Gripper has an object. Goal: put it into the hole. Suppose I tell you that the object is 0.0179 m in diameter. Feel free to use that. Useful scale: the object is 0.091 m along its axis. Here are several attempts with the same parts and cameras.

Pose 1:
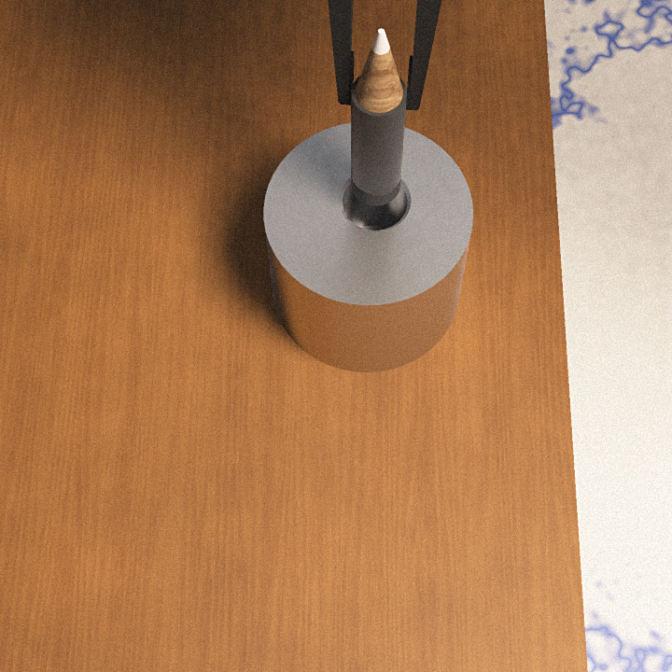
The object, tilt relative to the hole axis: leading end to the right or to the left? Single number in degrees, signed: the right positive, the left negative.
0.0
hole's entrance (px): [375, 200]
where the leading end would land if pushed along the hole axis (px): [375, 200]

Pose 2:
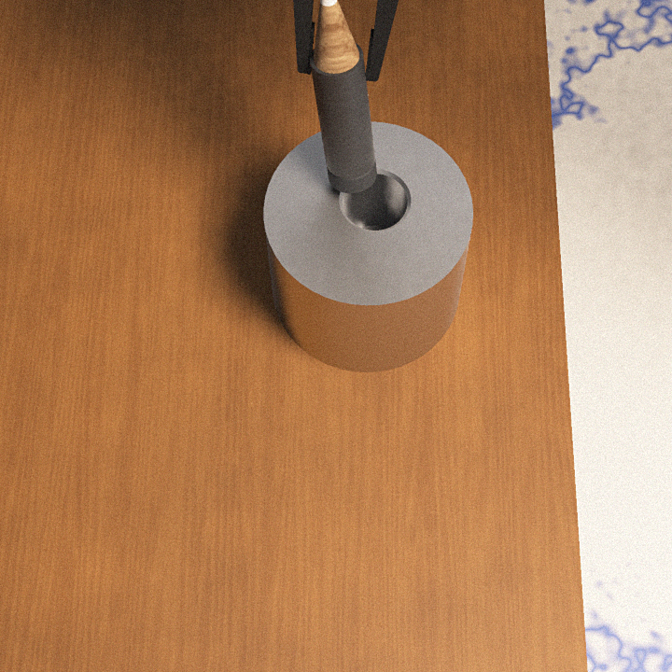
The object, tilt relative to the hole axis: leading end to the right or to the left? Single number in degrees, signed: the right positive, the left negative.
5.8
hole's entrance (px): [375, 200]
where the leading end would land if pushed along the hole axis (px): [352, 183]
